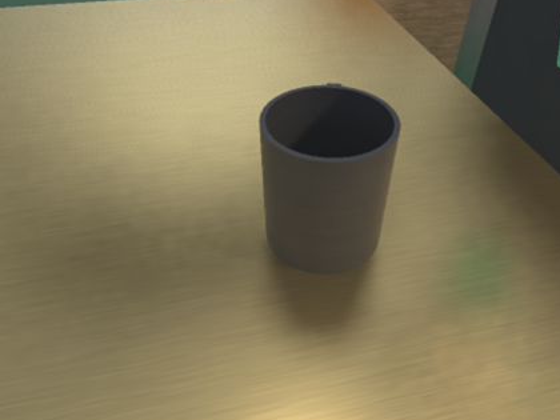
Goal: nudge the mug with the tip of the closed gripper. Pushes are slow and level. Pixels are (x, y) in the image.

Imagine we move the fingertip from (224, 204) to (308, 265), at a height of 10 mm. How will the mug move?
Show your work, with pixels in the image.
In the image, it goes mostly right.
The center of mass is at (325, 181). Projected to the push's height, it's at (323, 212).
The push's line passes below the center of mass.
Pushing right, below the center of mass, turns it counterclockwise.
Answer: It slides, and turns counterclockwise by about 50° (seen from above).
